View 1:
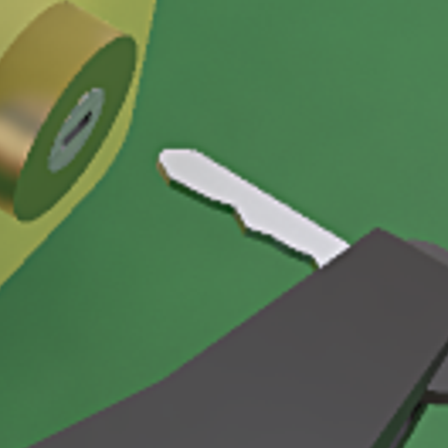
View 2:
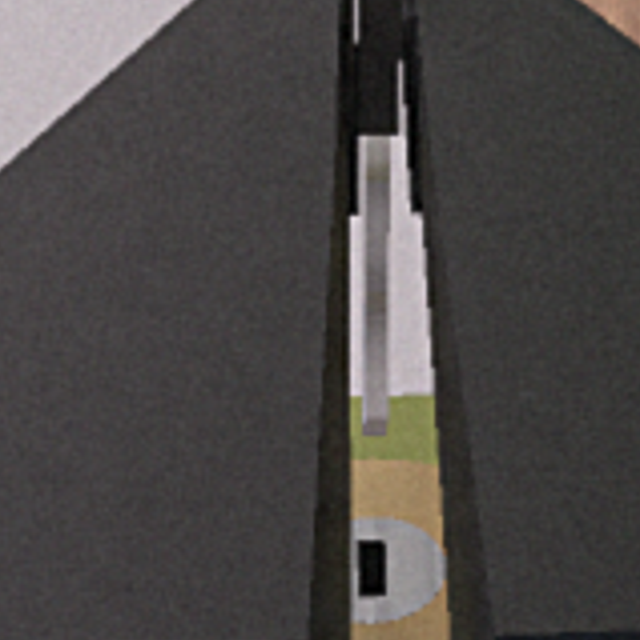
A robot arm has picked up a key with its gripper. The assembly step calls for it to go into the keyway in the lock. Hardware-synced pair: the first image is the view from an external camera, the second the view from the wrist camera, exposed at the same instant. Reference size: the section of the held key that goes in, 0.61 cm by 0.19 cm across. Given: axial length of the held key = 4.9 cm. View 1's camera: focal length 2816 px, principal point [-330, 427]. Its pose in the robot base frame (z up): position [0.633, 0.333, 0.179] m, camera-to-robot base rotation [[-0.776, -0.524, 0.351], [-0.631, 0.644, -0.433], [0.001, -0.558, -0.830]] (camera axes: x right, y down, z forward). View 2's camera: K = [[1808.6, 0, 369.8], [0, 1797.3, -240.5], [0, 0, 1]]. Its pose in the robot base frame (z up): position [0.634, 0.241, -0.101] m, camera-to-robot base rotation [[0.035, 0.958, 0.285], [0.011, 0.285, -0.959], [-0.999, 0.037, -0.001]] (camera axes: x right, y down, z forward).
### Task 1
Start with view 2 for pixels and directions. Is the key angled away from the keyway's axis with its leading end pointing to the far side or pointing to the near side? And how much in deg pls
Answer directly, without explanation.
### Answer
0°
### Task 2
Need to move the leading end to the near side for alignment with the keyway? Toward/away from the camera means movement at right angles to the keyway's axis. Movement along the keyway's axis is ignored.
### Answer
Yes
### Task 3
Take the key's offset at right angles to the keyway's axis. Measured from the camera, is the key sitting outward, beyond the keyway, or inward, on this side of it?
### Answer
Outward
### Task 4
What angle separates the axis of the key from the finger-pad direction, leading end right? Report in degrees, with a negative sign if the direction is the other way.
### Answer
-2
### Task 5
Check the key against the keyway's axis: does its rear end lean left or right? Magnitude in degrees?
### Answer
Right, 2°
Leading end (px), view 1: [160, 157]
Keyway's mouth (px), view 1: [76, 130]
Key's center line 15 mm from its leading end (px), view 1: [260, 218]
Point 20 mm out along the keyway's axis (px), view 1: [207, 207]
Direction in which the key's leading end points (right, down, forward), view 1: [-0.78, -0.54, 0.31]
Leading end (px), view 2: [374, 428]
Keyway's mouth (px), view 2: [371, 568]
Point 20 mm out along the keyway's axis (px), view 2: [362, 357]
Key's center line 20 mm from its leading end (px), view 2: [376, 212]
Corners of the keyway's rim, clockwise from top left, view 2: [357, 541], [385, 540], [386, 597], [357, 598]
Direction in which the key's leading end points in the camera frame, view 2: [-0.01, 0.96, 0.28]
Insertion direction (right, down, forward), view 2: [0.04, 0.96, 0.29]
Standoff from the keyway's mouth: 11 mm
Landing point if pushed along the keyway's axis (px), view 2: [379, 537]
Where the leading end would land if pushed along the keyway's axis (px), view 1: [91, 116]
